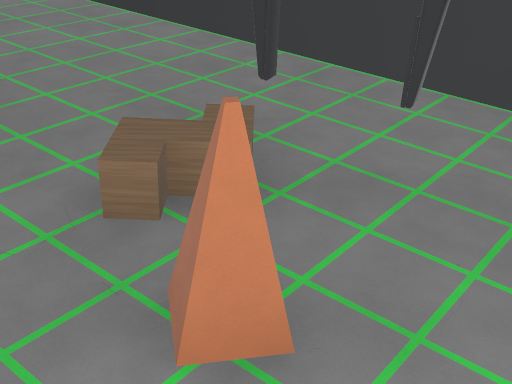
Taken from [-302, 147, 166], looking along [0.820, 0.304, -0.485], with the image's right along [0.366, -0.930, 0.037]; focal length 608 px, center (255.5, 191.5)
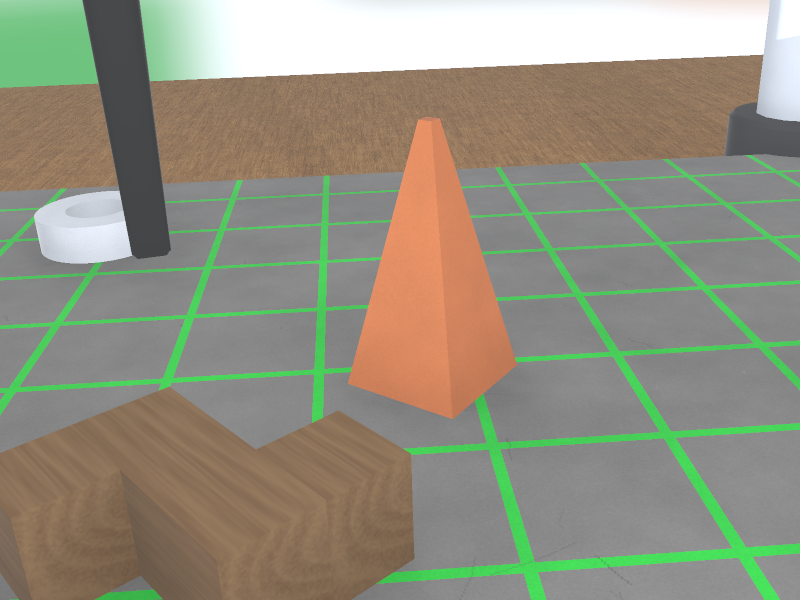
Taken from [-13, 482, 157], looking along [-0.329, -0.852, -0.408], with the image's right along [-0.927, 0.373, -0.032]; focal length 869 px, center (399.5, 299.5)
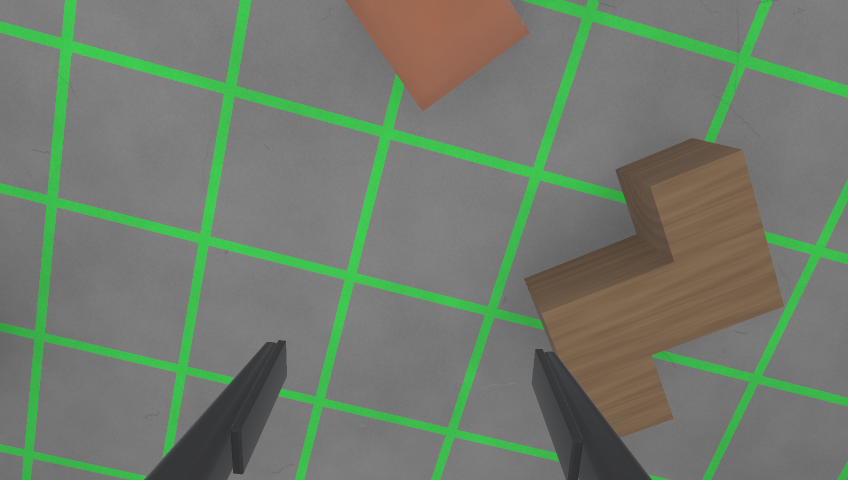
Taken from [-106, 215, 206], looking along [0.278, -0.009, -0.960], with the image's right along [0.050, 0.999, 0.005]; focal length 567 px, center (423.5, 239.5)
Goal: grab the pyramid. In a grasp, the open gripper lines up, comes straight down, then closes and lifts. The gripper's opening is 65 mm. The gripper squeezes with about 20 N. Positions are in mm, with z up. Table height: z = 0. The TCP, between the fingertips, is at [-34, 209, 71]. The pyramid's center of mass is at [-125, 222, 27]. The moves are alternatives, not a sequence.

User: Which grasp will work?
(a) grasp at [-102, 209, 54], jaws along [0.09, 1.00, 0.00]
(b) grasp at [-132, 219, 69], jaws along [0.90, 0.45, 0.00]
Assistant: (b)
